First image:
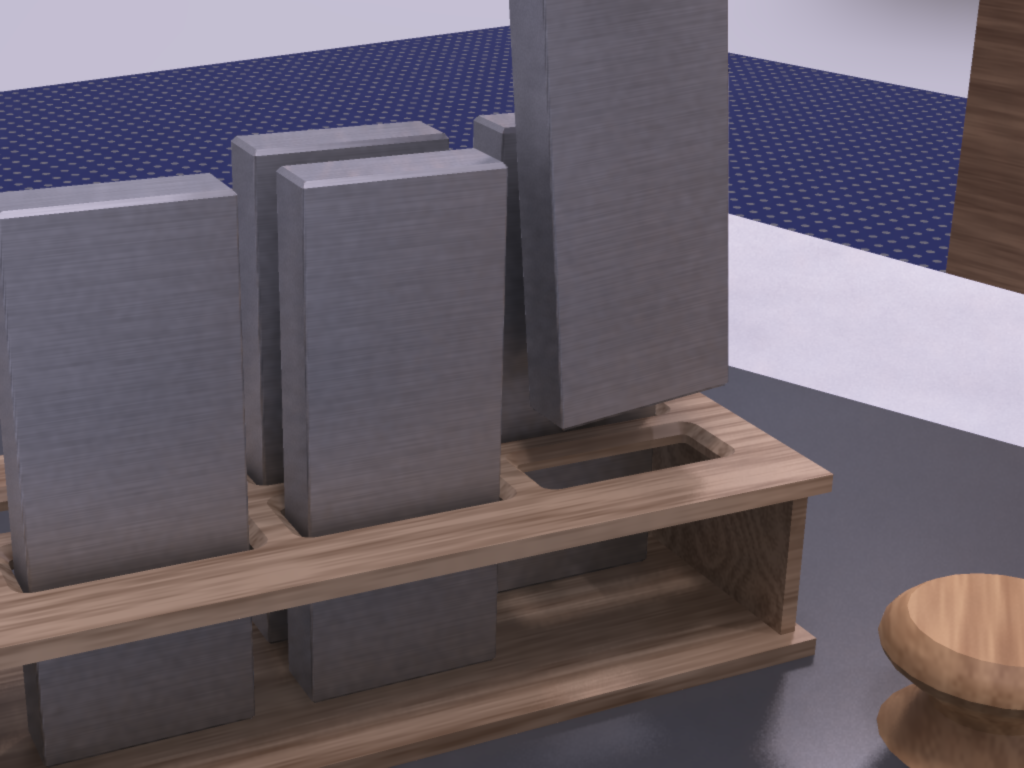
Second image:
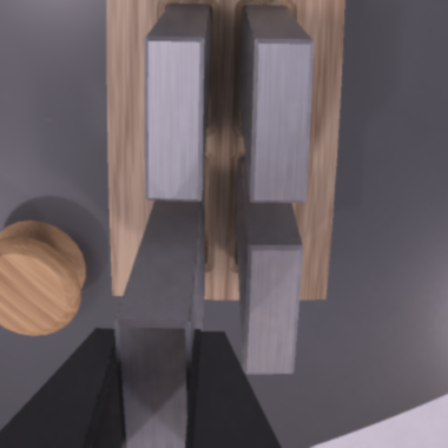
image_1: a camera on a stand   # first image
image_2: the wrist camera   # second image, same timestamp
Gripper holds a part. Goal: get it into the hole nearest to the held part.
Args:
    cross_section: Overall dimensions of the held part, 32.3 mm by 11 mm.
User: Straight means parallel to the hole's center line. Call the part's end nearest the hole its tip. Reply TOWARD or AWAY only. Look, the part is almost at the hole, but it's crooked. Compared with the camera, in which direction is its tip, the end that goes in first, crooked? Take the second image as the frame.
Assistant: AWAY

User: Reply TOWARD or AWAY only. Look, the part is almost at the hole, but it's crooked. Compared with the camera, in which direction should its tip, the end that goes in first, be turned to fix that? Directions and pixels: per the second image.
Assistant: TOWARD

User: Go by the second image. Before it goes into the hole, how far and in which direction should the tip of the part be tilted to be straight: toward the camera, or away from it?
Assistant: 5° toward the camera

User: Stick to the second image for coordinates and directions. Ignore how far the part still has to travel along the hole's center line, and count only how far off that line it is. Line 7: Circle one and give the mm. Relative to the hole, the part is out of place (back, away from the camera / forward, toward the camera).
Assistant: Back, away from the camera, 1.2 mm

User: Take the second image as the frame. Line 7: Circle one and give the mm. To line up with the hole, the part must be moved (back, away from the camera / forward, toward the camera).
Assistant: Forward, toward the camera, 1.2 mm
